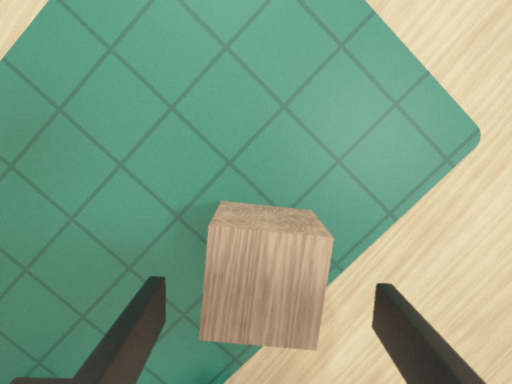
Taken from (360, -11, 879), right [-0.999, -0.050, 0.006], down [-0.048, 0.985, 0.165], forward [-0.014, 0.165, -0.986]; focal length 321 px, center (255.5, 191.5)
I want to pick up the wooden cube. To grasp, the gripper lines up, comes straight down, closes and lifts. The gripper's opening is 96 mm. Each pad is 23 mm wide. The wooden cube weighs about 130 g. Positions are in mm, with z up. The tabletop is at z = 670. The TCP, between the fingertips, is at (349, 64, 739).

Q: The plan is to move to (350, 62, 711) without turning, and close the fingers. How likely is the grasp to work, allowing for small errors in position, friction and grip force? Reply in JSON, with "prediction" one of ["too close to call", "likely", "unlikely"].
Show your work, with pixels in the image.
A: Open fingertips: (177, 270) and (351, 275)
Their height above the table: 41 mm
Way in: clear.
The fingers overlap it by 19 mm from their tips.
Width at the pads: 61 mm
Once gripped, the pads press on it head-on.
Weight: about 130 g
Center of mass: (262, 266), 1 mm horizontally from the middle of where it's gripped
The pads can hold that.
Answer: {"prediction": "likely"}
